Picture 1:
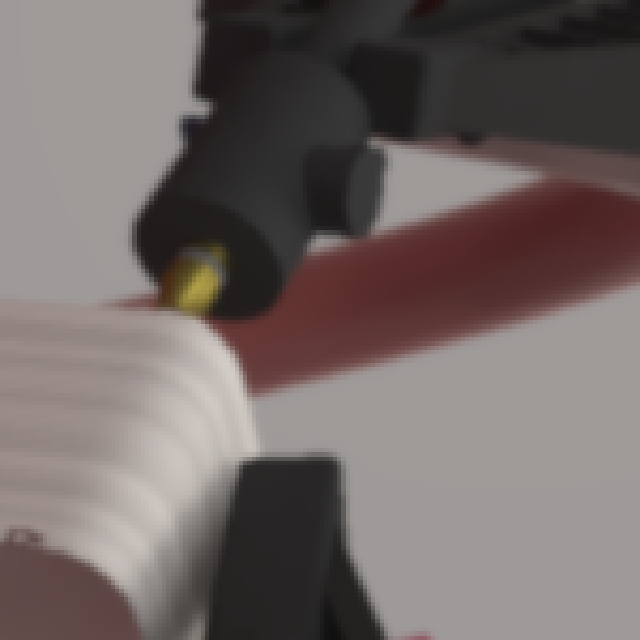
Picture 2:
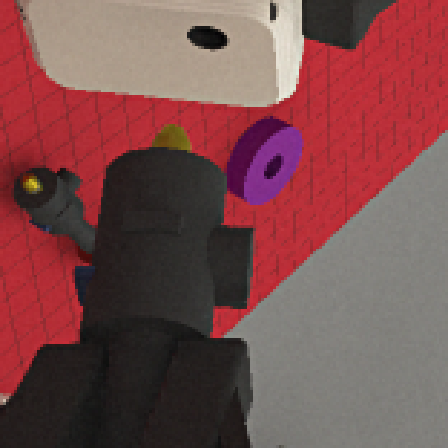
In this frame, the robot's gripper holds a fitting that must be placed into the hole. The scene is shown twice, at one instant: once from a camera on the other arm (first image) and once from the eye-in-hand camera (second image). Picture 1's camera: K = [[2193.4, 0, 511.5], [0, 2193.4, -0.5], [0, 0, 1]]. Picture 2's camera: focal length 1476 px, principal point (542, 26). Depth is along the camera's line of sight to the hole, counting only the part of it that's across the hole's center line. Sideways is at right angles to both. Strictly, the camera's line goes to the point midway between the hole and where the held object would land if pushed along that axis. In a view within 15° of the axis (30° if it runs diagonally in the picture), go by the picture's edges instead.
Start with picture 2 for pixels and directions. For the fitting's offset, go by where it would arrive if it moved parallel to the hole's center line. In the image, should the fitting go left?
No
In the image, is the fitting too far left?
Yes
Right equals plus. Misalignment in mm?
-1.3 mm
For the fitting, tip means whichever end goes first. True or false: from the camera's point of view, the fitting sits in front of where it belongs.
False
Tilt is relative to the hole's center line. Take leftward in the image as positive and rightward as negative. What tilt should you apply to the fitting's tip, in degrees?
-5°
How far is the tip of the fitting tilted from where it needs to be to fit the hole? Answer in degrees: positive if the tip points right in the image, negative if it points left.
-5°
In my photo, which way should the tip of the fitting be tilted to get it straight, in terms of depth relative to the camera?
Toward the camera
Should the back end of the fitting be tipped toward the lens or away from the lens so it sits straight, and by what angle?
Away from the lens, 2°
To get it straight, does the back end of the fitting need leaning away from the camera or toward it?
Away from the camera
